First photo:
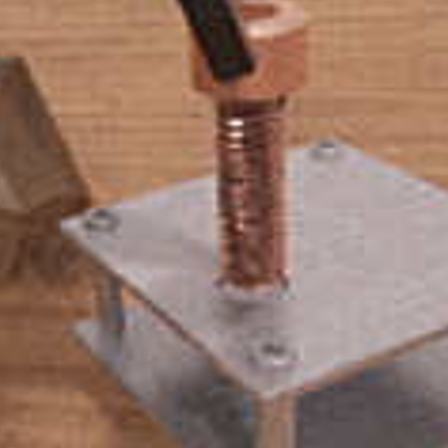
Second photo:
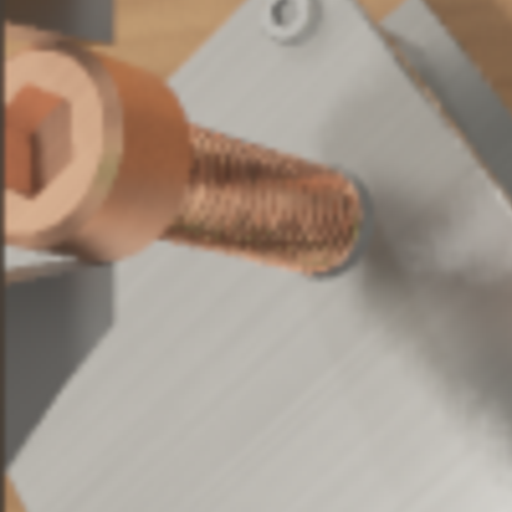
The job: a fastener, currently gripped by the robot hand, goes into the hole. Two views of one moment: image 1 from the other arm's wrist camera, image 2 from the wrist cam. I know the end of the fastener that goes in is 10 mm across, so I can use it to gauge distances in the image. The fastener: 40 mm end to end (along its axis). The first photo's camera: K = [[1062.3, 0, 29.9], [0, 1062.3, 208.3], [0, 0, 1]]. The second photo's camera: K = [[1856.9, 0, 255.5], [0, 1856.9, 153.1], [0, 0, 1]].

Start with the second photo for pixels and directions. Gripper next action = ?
It's lined up and straight, so slide it straight in.
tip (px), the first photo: (252, 275)
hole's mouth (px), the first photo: (252, 283)
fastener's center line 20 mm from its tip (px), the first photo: (250, 150)
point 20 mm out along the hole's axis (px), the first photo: (250, 158)
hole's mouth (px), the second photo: (324, 222)
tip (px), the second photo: (316, 219)
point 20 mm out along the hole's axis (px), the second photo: (196, 187)
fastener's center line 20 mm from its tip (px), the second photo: (187, 184)
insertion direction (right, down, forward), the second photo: [0.55, 0.17, 0.82]
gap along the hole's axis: 1.3 mm
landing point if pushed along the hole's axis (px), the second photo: (324, 221)
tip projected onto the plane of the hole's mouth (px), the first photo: (252, 283)
